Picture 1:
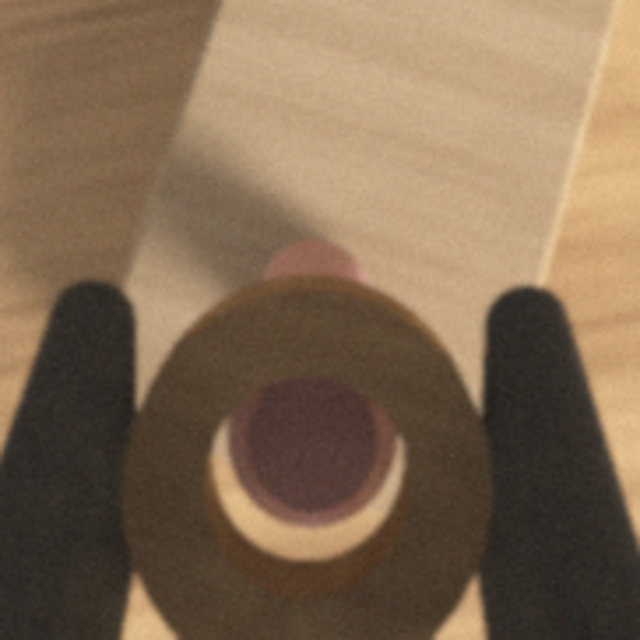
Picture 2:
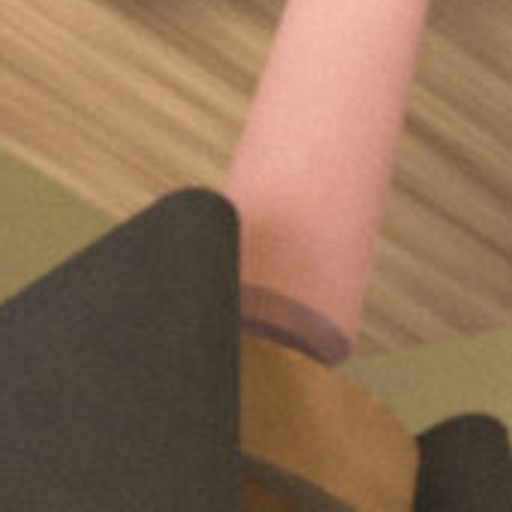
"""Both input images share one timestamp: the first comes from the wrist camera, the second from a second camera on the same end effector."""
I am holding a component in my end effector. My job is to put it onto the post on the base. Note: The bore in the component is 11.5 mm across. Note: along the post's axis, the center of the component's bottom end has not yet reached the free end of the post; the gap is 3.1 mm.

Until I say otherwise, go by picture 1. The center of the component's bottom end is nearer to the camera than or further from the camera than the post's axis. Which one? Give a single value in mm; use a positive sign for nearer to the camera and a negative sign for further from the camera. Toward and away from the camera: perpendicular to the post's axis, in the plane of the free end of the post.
0.1
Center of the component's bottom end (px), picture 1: (308, 454)
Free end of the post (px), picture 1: (312, 440)
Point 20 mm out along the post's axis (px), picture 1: (310, 571)
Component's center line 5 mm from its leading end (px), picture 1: (307, 482)
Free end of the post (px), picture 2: (261, 346)
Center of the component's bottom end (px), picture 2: (249, 399)
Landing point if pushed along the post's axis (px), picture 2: (263, 348)
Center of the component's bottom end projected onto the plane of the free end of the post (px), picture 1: (308, 439)
